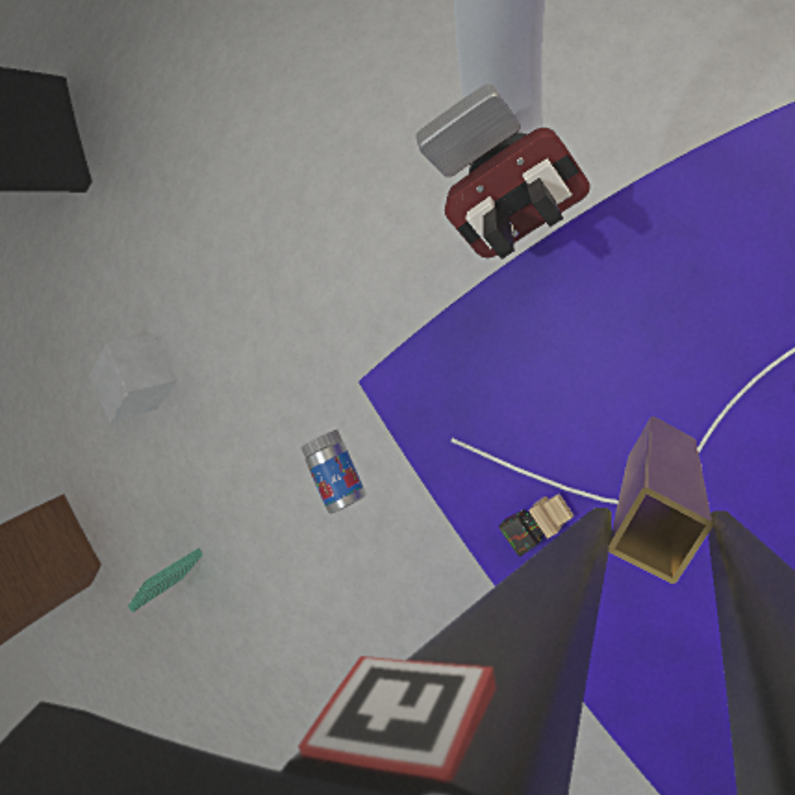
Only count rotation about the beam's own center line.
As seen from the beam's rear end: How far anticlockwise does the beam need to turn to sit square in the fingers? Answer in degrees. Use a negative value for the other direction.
28
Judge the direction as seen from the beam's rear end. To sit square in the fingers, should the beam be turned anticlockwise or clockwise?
anticlockwise
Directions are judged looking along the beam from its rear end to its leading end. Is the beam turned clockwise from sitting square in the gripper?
yes
